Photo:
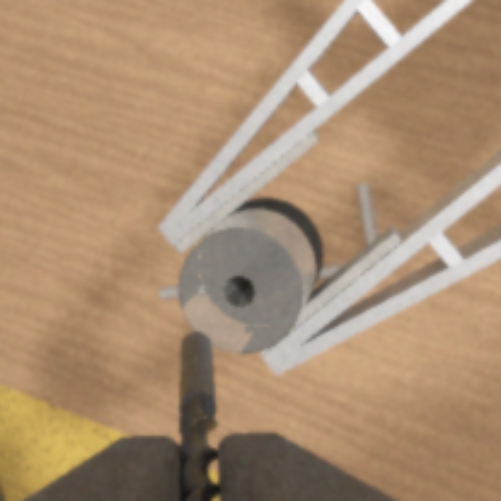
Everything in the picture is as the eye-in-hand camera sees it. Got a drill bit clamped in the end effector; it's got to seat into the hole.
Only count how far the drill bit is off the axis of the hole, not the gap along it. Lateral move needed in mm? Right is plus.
2 mm

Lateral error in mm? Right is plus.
-2 mm

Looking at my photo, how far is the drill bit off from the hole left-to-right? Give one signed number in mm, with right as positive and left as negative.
-2 mm

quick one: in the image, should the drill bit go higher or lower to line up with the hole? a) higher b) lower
a

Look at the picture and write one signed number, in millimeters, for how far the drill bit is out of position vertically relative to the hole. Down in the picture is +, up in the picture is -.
+2 mm

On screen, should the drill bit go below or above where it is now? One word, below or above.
above

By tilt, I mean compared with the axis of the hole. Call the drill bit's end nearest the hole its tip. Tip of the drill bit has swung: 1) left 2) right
1

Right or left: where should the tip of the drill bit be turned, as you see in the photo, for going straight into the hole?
right

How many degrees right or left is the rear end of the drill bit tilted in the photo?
11.1° right.
